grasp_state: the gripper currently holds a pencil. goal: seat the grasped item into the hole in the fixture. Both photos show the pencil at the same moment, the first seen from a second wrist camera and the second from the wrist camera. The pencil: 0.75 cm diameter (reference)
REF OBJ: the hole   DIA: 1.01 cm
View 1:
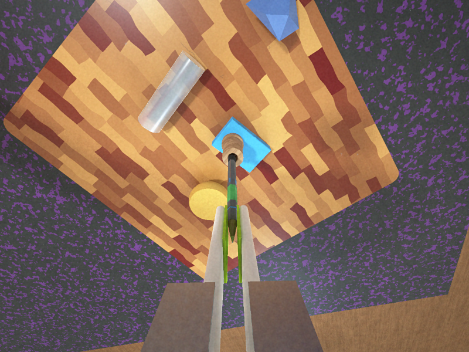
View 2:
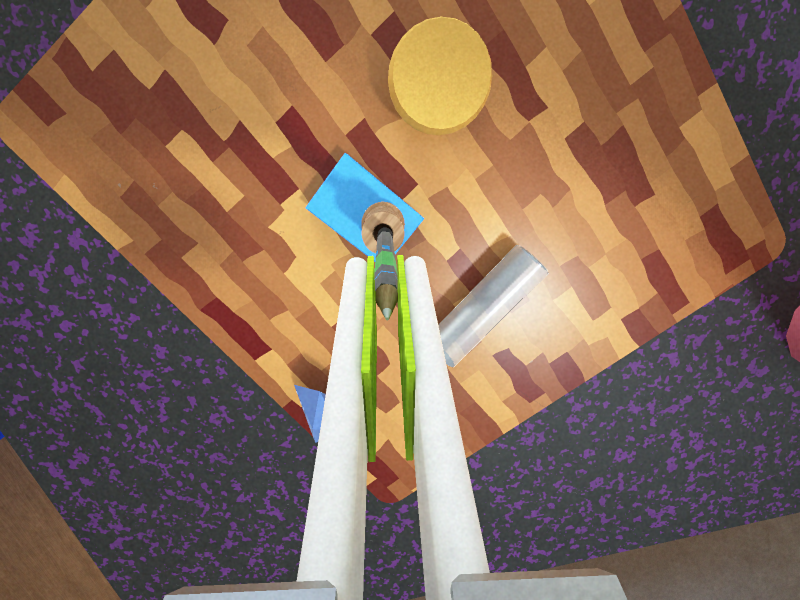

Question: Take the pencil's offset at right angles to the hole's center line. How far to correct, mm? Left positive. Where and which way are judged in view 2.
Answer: 1 mm
